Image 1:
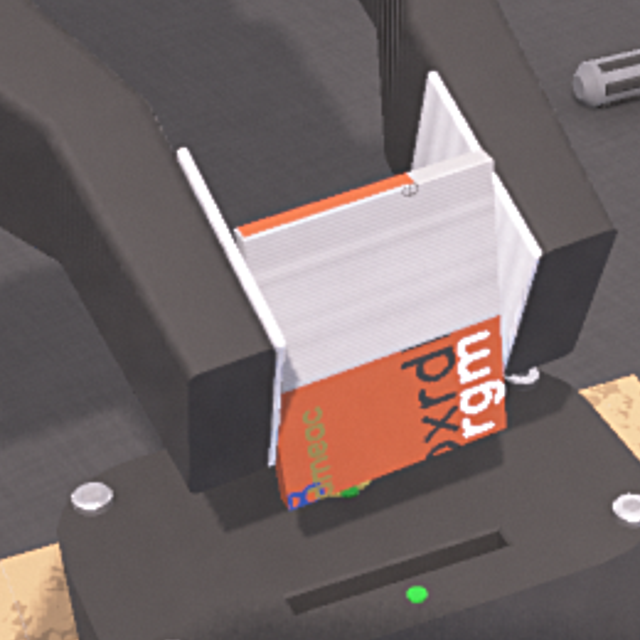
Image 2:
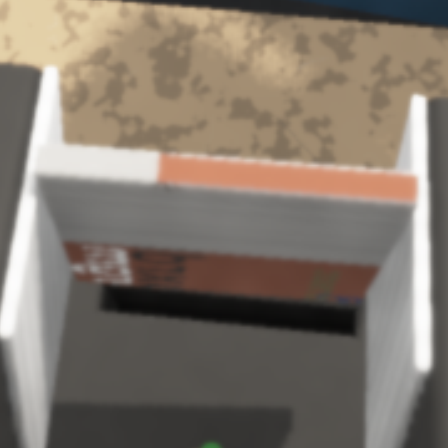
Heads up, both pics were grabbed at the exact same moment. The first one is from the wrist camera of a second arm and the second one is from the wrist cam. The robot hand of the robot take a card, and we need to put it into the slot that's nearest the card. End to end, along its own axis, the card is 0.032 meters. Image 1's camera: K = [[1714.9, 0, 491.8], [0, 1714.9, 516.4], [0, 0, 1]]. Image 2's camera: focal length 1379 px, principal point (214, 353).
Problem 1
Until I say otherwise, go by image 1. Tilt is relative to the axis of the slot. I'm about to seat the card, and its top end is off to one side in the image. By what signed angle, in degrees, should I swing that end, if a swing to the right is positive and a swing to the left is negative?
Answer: 3°
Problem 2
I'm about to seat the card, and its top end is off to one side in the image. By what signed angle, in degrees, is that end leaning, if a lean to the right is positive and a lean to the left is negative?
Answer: -3°
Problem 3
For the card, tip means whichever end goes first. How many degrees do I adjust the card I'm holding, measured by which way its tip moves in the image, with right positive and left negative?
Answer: -3°
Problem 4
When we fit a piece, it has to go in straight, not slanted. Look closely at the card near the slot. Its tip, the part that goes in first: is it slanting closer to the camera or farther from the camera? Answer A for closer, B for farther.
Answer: B
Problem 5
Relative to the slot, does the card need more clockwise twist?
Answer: Yes.
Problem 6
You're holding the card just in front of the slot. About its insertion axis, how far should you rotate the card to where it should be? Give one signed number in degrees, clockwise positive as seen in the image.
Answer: +2°
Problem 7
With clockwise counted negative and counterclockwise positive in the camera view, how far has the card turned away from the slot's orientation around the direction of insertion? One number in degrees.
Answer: +2°
